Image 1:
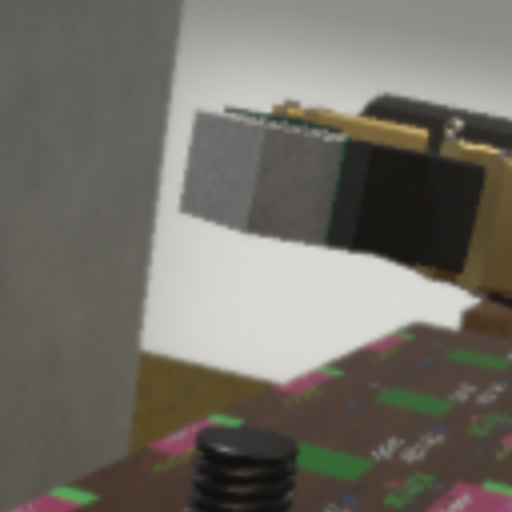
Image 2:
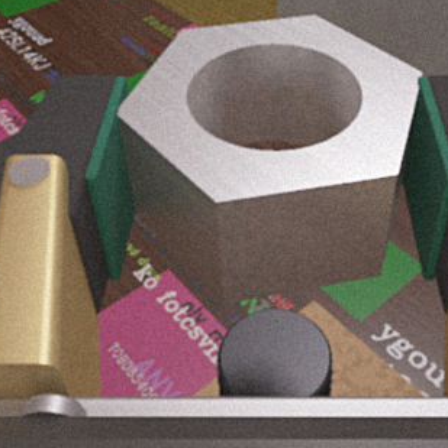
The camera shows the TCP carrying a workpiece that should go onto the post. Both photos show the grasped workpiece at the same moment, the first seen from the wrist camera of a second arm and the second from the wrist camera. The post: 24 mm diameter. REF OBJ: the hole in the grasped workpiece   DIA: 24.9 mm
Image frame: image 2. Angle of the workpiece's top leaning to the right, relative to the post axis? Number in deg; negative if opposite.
0

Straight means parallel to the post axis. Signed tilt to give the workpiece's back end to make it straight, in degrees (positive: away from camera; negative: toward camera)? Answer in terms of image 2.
+3°

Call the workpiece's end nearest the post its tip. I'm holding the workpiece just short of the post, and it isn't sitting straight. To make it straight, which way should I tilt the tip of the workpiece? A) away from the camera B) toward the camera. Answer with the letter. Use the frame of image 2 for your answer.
B
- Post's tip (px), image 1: [248, 438]
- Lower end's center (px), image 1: [282, 231]
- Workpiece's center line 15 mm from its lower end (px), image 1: [296, 157]
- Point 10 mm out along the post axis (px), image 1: [255, 394]
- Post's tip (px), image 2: [275, 354]
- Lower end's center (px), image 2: [274, 192]
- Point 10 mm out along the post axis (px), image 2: [274, 323]
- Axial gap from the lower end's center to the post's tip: 44.9 mm
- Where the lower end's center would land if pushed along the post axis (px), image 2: [275, 356]
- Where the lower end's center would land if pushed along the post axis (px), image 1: [250, 439]
